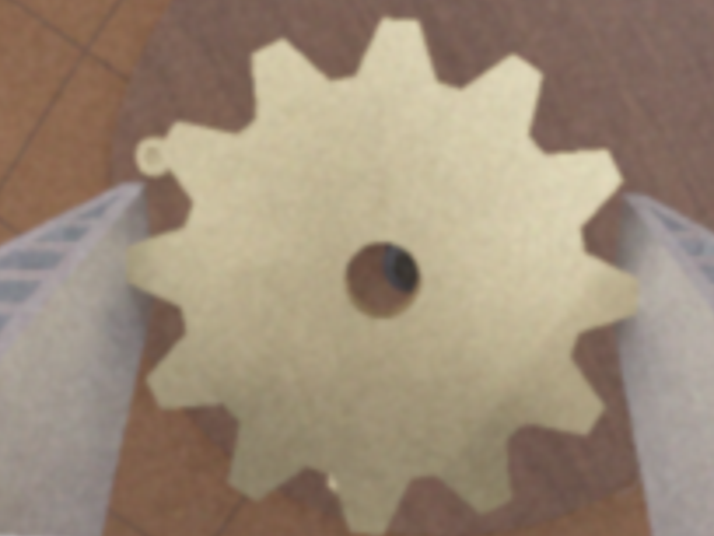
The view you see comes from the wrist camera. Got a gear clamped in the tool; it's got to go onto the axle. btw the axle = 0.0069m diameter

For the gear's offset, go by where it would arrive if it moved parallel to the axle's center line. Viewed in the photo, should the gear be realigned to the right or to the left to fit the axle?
Right

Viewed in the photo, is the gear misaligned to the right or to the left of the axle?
Left

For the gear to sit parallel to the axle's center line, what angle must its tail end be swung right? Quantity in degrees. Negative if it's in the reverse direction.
-1

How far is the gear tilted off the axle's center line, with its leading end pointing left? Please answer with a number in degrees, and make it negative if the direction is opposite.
+1
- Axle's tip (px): [411, 267]
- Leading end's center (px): [382, 274]
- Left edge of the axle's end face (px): [393, 267]
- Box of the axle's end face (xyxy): [393, 249, 428, 284]
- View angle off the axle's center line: 8°

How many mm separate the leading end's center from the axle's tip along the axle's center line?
Hard to tell when looking along the axis: probably 8 to 23 mm. A side view would help.
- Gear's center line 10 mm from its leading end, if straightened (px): [380, 288]
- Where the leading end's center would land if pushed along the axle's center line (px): [384, 258]
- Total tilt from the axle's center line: 5°
